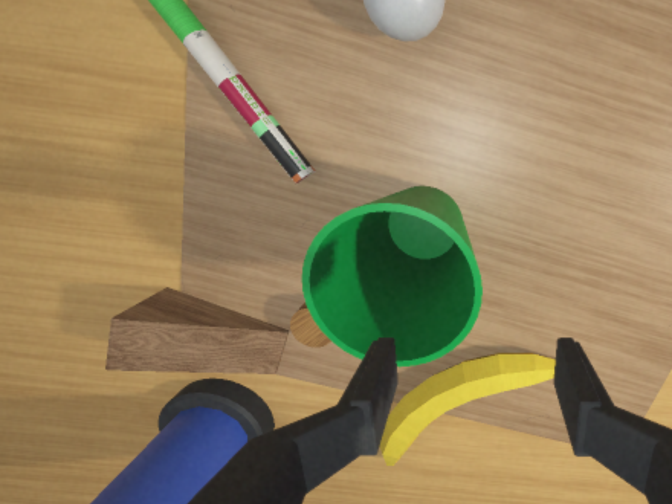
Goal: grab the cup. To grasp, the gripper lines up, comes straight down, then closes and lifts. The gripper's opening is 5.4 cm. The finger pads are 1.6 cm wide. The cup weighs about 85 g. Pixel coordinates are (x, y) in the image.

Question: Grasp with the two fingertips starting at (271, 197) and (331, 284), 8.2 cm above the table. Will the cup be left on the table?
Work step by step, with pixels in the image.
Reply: Way in: a finger hits the cup at (310, 312).
Answer: Yes.
